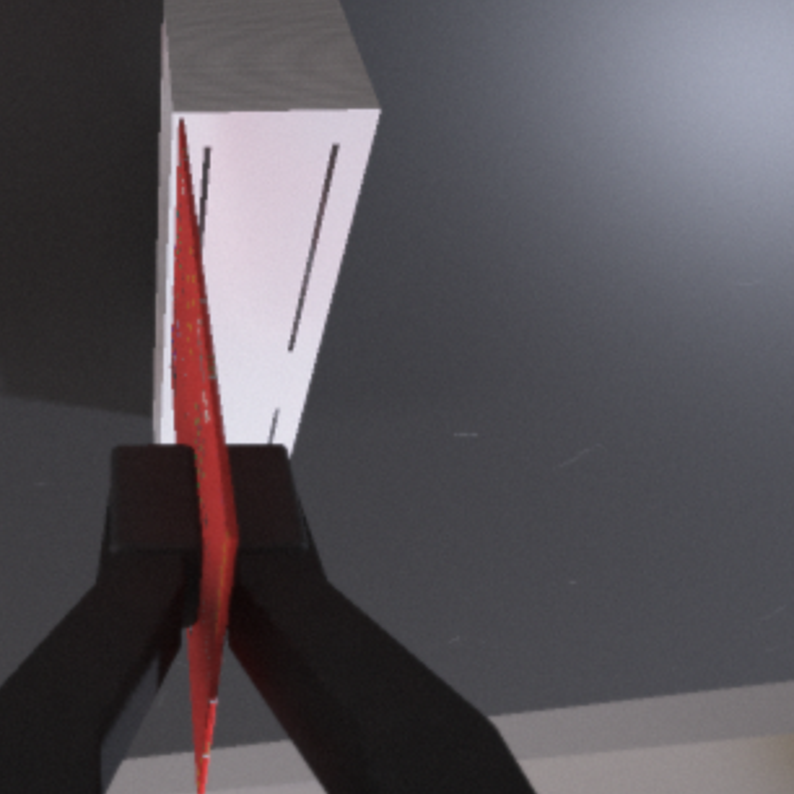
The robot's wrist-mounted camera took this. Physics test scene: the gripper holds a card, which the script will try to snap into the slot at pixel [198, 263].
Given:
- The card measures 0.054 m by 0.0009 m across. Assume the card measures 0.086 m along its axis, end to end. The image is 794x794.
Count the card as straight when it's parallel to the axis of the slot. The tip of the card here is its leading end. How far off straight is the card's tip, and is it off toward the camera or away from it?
8.9°, away from the camera
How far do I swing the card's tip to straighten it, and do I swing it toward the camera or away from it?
8.9°, toward the camera
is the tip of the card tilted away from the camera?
yes
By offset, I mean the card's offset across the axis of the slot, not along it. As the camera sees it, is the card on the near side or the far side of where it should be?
the near side
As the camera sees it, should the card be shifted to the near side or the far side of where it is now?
the far side
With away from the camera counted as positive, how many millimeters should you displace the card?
9 mm
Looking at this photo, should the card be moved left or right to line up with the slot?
It should be moved right.
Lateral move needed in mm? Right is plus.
4 mm
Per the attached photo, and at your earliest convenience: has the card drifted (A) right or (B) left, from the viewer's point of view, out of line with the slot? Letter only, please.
B
